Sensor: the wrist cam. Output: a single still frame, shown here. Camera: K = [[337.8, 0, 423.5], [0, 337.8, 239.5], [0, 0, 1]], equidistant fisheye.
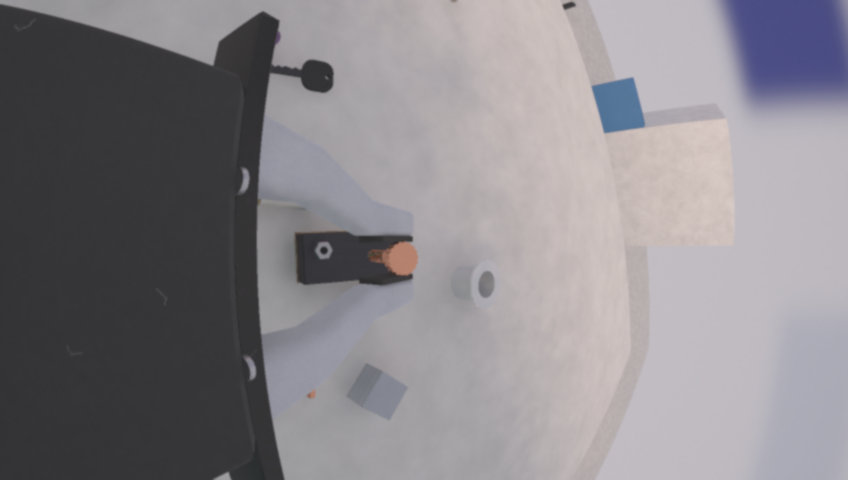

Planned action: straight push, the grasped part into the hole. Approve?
Yes. It's lined up and straight, so guide it straight in.
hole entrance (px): (324, 250)
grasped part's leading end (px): (373, 255)
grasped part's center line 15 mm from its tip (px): (389, 257)
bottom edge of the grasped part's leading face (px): (372, 261)
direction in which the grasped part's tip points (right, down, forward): [-0.53, 0.00, 0.85]
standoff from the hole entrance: 75.6 mm
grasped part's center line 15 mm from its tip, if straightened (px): (389, 257)
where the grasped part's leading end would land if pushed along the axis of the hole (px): (324, 250)
